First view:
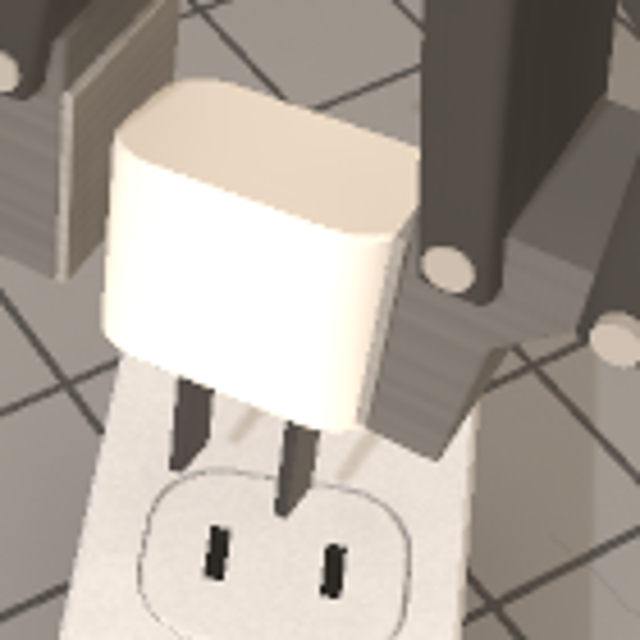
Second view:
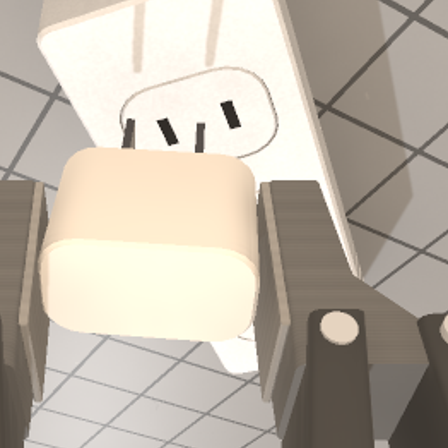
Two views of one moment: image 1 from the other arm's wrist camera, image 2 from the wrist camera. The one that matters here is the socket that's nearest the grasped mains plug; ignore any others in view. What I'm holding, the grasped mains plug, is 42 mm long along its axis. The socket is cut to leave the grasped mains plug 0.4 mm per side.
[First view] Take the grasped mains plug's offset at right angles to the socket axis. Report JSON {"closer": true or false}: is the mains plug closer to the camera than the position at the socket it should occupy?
{"closer": false}
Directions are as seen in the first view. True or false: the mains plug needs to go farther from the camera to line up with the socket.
False
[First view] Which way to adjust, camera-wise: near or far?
Near.
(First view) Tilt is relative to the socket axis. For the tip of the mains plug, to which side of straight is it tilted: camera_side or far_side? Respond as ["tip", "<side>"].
["tip", "camera_side"]
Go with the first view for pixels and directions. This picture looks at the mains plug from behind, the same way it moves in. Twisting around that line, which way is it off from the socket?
Clockwise.
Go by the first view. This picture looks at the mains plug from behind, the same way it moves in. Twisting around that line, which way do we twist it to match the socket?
Counterclockwise.
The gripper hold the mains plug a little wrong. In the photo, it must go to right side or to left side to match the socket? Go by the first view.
Right side
